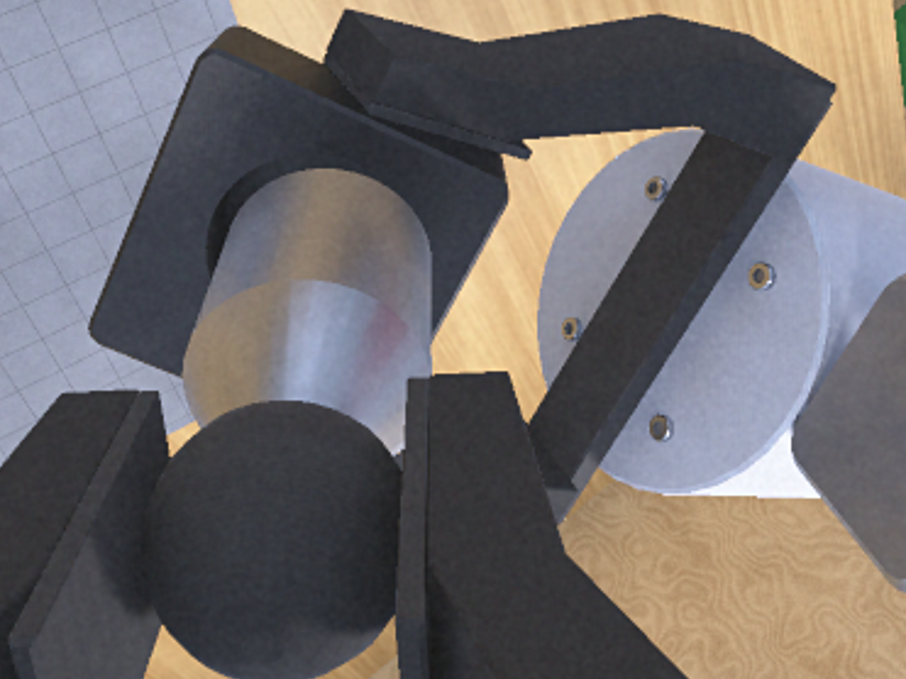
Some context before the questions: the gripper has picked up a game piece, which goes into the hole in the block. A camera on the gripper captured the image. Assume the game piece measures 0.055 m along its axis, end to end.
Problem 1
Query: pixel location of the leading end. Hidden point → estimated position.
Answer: [329, 259]
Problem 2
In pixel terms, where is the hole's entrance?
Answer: [315, 258]
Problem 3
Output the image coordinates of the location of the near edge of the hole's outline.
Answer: [340, 157]
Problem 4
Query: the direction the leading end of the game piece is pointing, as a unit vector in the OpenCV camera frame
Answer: [-0.01, -0.47, 0.88]
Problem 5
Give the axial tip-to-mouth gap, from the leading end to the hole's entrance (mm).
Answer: 15.3
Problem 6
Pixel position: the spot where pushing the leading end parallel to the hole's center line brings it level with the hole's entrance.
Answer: [340, 212]
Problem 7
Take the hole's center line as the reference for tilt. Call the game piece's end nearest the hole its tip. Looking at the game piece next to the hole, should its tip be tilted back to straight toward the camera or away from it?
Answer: Its tip should be tilted back away from the camera.
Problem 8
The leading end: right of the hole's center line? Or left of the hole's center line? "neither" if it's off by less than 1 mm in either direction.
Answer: Right
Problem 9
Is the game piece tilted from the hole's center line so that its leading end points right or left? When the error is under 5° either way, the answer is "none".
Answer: none
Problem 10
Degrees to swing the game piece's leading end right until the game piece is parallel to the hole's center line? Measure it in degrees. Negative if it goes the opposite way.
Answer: +2
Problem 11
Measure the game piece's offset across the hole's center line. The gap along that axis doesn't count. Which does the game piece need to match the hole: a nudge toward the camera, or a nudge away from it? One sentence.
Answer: It needs a nudge away from the camera.
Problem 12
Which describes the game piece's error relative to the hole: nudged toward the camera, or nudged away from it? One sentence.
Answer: It's nudged toward the camera.
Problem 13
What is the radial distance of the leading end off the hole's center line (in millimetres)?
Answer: 7.3
